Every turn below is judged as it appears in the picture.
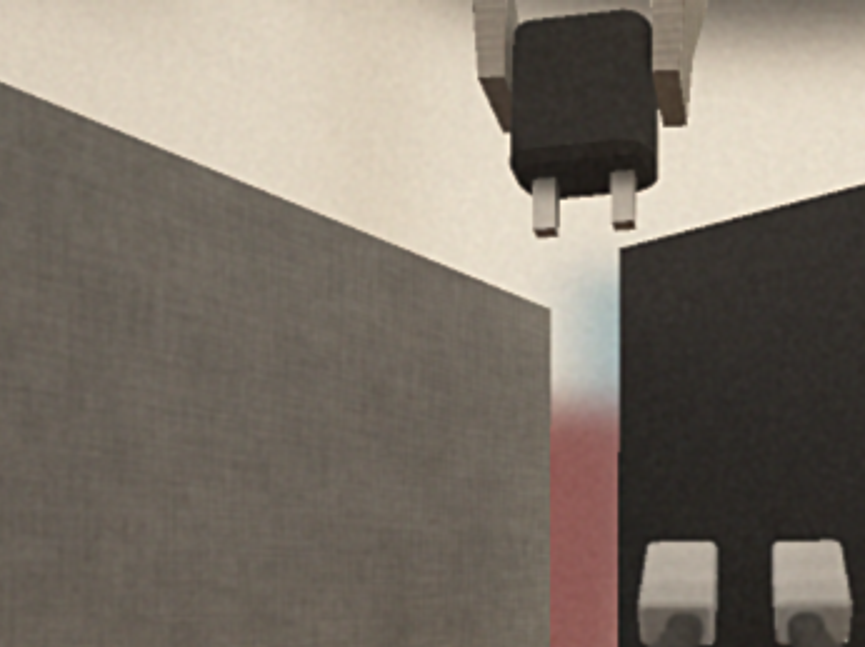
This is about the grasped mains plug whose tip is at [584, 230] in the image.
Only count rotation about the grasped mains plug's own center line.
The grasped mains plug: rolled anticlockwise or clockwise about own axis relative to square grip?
anticlockwise
